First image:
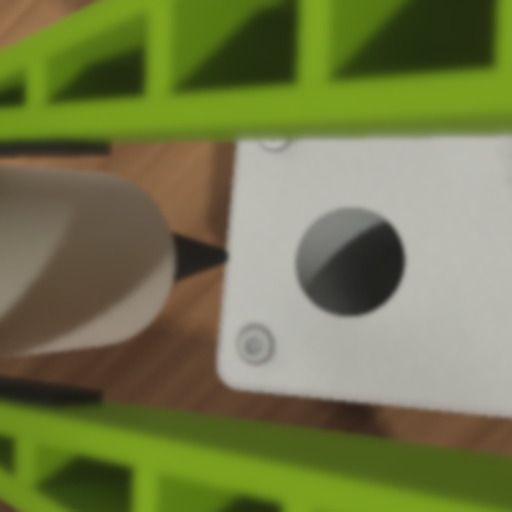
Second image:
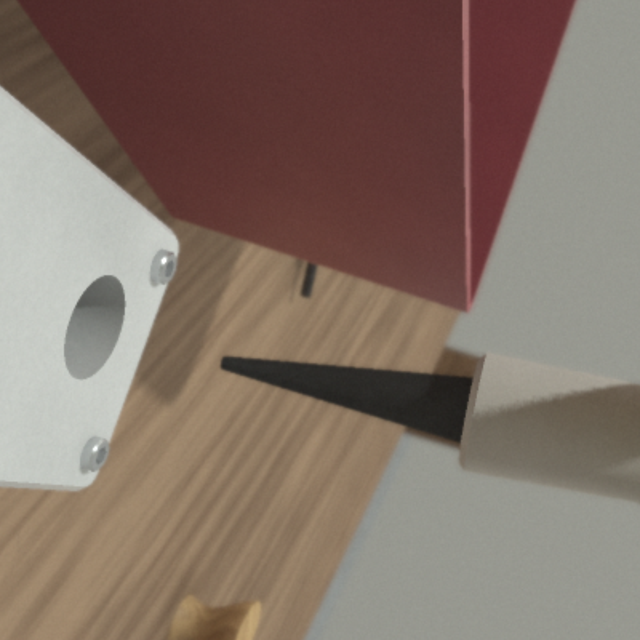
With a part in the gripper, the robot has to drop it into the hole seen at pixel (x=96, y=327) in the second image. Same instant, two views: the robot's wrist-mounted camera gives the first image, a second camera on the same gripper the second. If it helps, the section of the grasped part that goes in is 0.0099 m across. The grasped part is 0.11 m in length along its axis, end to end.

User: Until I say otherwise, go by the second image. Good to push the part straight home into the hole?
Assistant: No. Swing the part's rear end 6° down in the image, pivoting on its tip. Shift the part 12.1 mm toward the camera. Then slide it straight in.
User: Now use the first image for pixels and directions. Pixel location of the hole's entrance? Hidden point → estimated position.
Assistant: (349, 261)
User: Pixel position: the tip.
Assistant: (221, 256)
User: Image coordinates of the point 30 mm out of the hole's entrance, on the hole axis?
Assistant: (269, 233)
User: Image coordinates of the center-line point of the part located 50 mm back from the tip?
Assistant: (21, 260)
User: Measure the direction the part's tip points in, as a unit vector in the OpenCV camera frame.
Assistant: [0.53, -0.01, 0.85]
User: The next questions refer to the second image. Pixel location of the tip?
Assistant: (222, 362)
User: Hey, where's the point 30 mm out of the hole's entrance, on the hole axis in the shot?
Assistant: (341, 401)
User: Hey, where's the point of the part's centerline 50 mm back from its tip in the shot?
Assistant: (581, 432)
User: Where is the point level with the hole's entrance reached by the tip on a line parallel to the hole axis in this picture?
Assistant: (137, 336)
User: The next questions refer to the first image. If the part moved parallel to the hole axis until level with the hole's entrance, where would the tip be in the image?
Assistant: (252, 265)
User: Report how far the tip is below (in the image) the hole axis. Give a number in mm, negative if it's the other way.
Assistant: 4.1
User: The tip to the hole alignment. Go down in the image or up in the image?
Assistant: Up
